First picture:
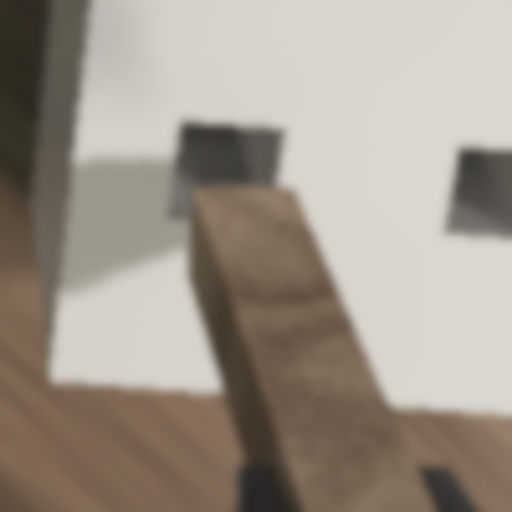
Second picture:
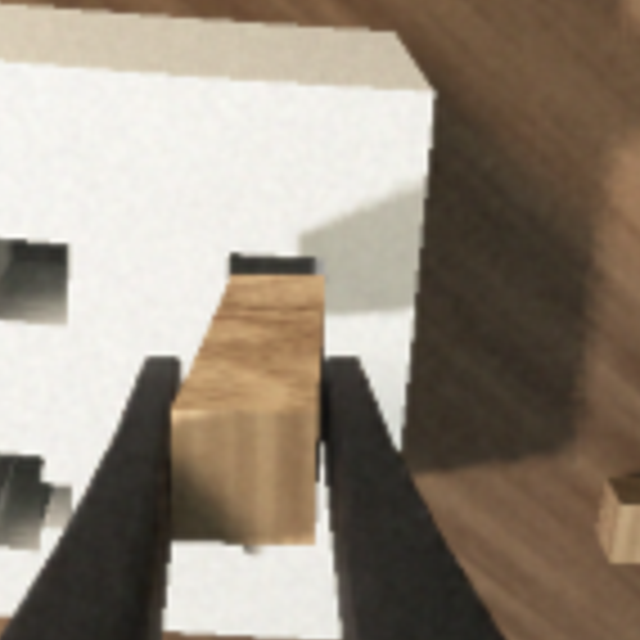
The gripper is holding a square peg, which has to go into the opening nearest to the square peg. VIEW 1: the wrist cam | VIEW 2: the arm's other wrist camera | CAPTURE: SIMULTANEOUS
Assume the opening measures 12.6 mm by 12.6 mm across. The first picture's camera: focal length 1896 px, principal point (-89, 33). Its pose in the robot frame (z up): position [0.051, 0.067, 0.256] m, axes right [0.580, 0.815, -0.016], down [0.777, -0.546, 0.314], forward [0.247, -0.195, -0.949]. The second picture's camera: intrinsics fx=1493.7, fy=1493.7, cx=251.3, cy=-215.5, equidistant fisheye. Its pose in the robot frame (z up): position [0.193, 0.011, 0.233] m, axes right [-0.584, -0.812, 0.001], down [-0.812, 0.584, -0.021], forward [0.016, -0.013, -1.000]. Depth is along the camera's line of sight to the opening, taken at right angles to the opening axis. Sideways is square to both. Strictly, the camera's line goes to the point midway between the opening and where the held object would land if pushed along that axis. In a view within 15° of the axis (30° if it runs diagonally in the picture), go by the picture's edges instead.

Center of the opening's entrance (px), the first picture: (226, 173)
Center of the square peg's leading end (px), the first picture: (239, 231)
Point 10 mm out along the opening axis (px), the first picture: (238, 207)
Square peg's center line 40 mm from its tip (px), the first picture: (324, 460)
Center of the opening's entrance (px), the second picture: (274, 301)
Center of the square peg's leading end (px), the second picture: (277, 320)
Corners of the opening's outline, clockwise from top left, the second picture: (229, 252), (327, 258), (320, 349), (222, 343)
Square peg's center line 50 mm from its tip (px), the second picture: (254, 431)
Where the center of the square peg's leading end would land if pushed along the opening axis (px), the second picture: (276, 289)
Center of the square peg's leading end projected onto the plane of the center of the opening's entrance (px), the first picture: (223, 187)
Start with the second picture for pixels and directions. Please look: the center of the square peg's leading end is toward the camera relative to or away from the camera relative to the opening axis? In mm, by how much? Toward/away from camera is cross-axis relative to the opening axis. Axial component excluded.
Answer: Toward, 1.8 mm
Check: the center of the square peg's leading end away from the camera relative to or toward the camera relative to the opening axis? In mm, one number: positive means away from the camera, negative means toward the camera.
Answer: -1.8
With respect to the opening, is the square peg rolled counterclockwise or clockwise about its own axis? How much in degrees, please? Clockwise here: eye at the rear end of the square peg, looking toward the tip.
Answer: Counterclockwise, 4°
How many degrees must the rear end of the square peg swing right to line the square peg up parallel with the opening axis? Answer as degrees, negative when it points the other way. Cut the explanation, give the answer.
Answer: 3
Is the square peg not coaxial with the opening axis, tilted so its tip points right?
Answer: Yes
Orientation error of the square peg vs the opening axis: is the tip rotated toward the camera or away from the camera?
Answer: Away
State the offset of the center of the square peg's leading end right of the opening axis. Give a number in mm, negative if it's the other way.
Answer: 0.3
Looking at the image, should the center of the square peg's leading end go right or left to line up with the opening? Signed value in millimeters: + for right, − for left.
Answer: -0.3
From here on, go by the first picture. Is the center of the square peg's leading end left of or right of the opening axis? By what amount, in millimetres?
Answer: Left, 0.8 mm
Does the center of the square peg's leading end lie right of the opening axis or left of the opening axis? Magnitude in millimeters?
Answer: Left, 0.8 mm
